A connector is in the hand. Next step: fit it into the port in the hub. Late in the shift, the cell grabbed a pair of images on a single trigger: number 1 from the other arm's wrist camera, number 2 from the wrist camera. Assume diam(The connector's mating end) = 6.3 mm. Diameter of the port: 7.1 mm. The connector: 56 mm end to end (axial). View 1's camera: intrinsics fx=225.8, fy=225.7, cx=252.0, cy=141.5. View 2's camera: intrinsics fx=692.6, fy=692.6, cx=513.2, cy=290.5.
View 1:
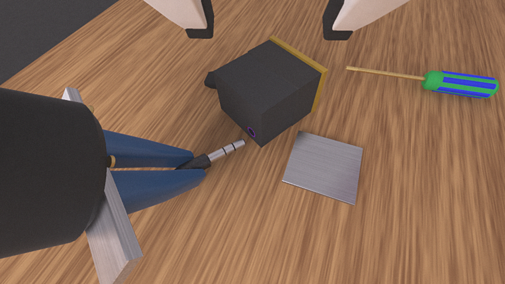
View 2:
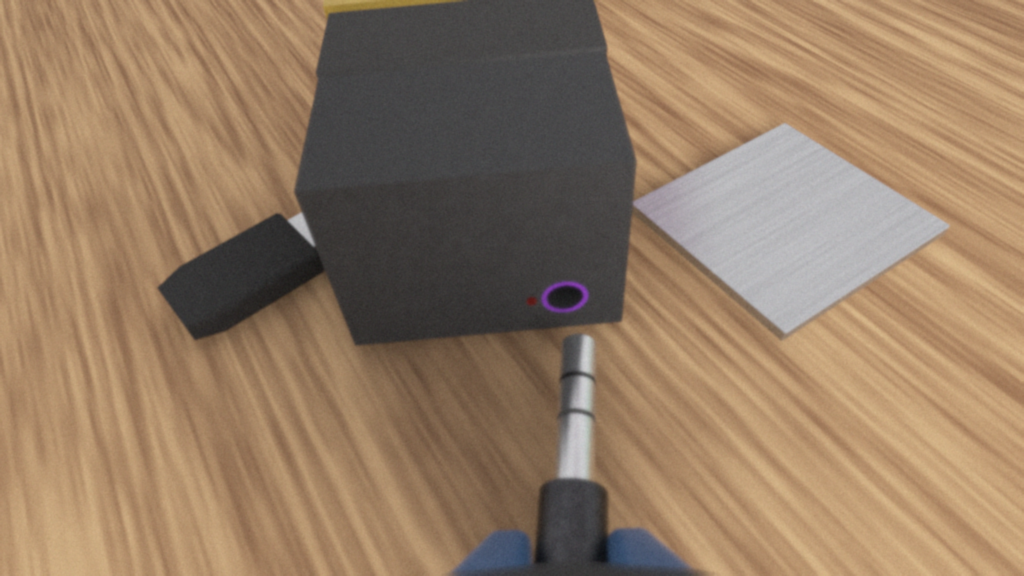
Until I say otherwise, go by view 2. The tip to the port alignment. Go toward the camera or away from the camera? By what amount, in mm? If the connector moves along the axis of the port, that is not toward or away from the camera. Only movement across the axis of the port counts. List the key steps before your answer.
View 2: tip at [578, 340], port at [564, 297]
View 1: tip at [244, 141], port at [251, 132]
Let g be the gap along the axis, d the offset away from view 2's camera, and s the offset to the right in view 2
s ≈ 1.3 mm
In view 2 it looks 8.3 mm out along the axis: 0.77 g + 0.64 d = 8.3
In view 1 it looks 2.6 mm across the axis (down is positive): 0.58 d + 0.82 s = 2.6
Solving: g = 8.6 mm, d = 2.6 mm
Final answer: toward, 2.6 mm
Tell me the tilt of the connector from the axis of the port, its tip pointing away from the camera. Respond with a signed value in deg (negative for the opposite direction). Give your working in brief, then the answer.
If it were straight, the connector would be seen about 54° from end-on
It's seen about 52° from end-on
Its tail end leans 54 - 52 = 2° toward the camera, so its tip points away from the camera
Final answer: 2
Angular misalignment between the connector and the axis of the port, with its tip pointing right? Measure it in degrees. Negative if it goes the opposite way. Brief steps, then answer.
Tip at [578, 340]
30 mm back along its center line: [573, 493]
If it were straight, that would be at [603, 495]
The difference has a component of 29.0 px left
At about 6.44 px/mm, that's 29.0 / 6.44 = 4.5 mm
Its tail end leans asin(4.5 / 30) = 9° that way, so its tip points right
Final answer: 9
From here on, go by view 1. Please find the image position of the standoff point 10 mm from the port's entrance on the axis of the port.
[241, 139]
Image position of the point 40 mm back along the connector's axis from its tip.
[195, 166]
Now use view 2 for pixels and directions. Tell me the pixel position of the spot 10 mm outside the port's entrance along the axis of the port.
[571, 339]
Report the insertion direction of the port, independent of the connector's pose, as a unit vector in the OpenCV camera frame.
[-0.07, -0.75, 0.65]
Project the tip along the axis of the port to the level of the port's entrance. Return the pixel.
[573, 305]
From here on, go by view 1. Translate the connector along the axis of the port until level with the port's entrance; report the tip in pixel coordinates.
[252, 135]
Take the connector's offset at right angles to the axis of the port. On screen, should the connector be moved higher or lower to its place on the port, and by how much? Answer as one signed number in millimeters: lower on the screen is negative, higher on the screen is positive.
+2.6 mm
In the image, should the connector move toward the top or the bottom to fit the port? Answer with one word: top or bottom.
top
